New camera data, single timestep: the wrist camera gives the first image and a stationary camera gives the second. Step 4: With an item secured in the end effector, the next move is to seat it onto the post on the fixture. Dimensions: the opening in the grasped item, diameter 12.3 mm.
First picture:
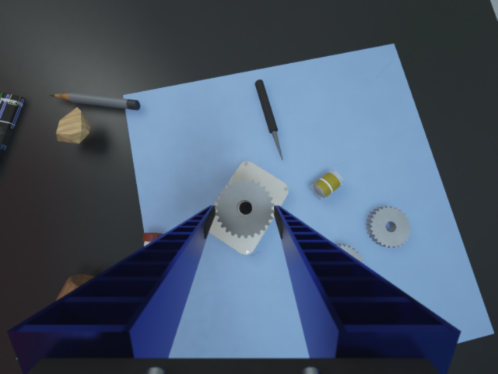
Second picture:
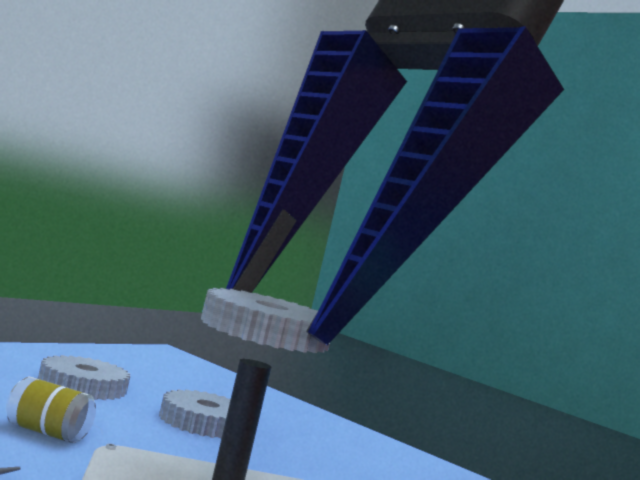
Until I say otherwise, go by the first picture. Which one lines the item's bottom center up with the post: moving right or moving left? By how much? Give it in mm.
right, 1 mm

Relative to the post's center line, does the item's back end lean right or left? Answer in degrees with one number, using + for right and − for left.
-1
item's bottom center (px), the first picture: (244, 208)
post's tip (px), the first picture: (245, 208)
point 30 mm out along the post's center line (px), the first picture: (245, 206)
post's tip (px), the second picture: (255, 363)
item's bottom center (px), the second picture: (265, 333)
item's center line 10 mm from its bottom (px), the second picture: (271, 306)
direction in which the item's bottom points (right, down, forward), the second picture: [-0.24, 0.97, 0.05]
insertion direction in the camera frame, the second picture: [-0.23, 0.97, 0.04]
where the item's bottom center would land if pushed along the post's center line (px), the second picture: (257, 364)
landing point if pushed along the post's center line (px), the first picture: (244, 208)

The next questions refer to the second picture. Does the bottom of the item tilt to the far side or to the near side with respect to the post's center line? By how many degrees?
far side, 1 degree
